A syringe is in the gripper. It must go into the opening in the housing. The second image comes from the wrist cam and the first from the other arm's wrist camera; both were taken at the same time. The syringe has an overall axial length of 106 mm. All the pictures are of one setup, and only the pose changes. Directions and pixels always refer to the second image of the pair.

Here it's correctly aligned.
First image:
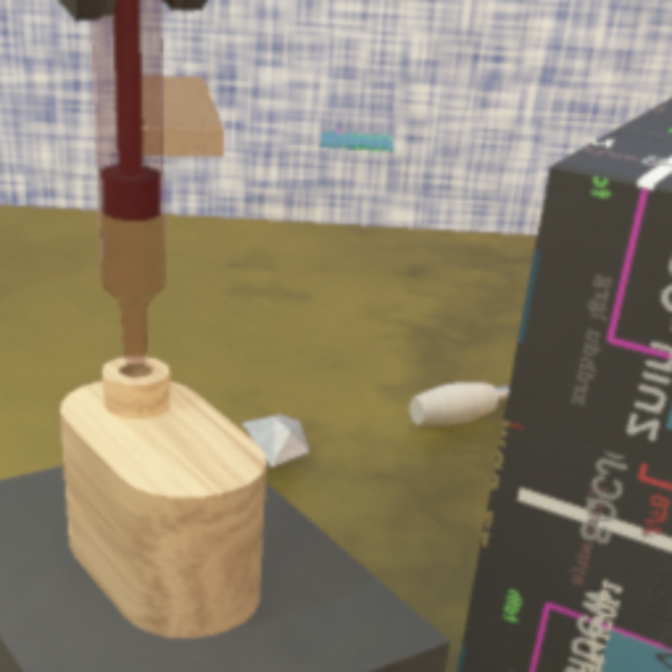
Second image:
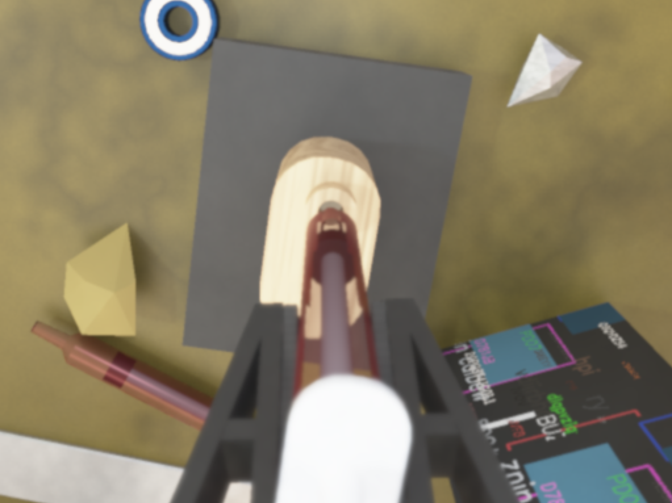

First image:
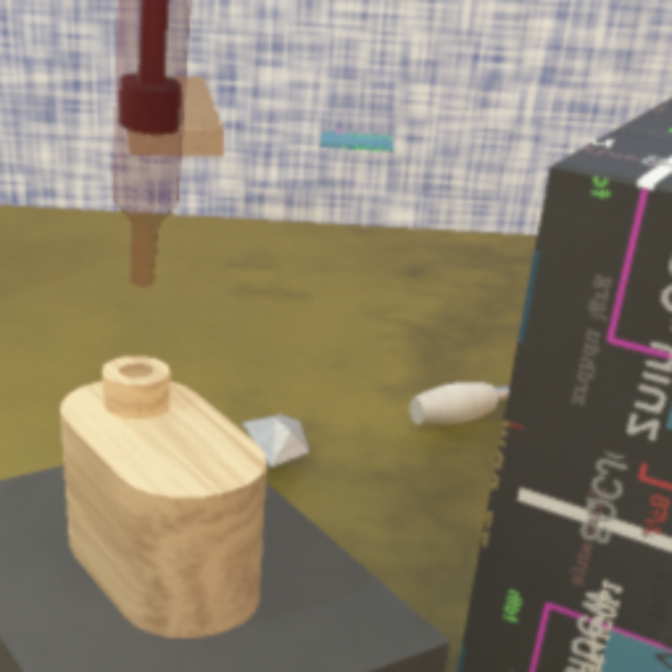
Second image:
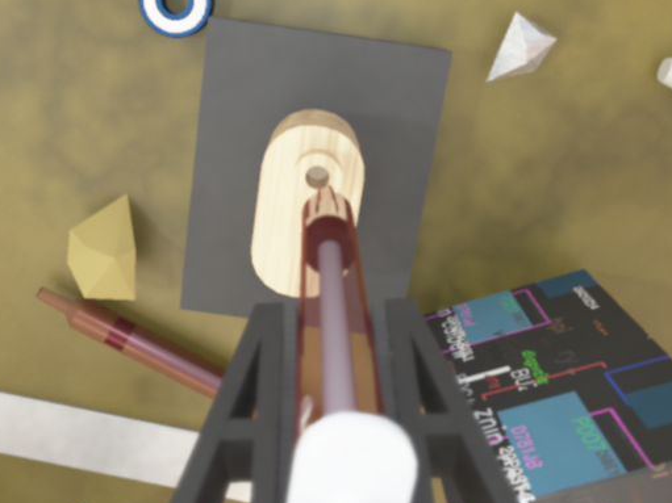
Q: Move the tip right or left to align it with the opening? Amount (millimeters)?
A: 2 mm left
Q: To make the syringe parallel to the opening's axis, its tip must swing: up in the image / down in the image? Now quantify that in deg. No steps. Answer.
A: 5° down

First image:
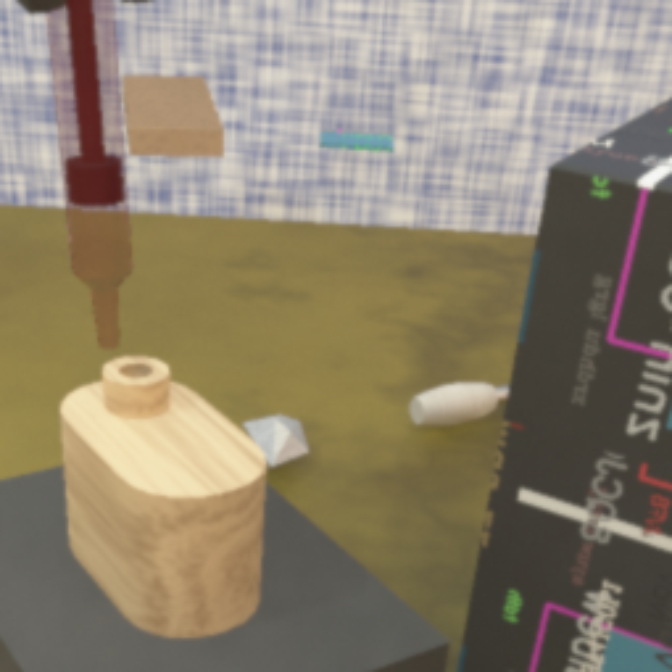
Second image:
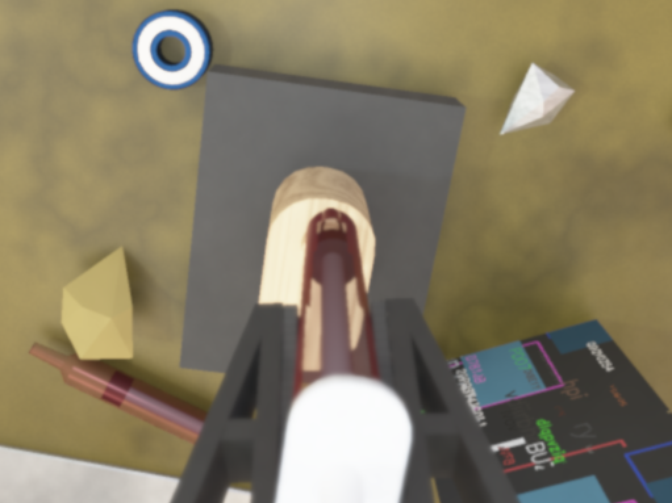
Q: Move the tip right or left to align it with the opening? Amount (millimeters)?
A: 2 mm left
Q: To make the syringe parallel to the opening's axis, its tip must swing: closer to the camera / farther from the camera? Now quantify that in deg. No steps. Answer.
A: 3° closer
